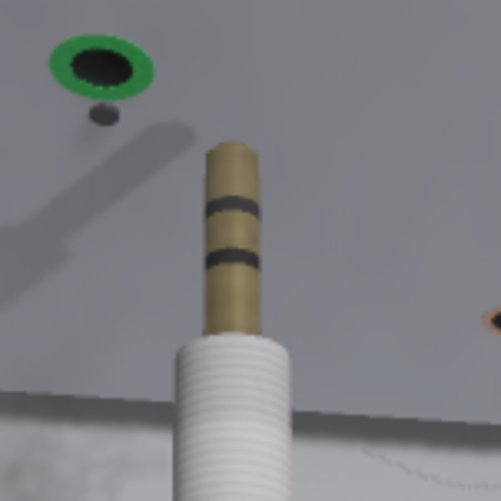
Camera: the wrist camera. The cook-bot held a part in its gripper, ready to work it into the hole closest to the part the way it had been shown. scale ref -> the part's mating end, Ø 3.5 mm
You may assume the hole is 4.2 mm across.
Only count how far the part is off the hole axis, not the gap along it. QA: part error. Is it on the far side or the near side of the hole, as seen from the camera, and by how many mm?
Far side, 1.2 mm

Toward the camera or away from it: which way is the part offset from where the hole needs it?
Away

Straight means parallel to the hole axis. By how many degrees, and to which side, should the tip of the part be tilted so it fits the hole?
4° to the right

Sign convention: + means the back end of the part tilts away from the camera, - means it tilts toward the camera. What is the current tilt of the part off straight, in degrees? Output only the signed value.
+5

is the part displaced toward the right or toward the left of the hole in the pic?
toward the right

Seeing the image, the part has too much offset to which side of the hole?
The right
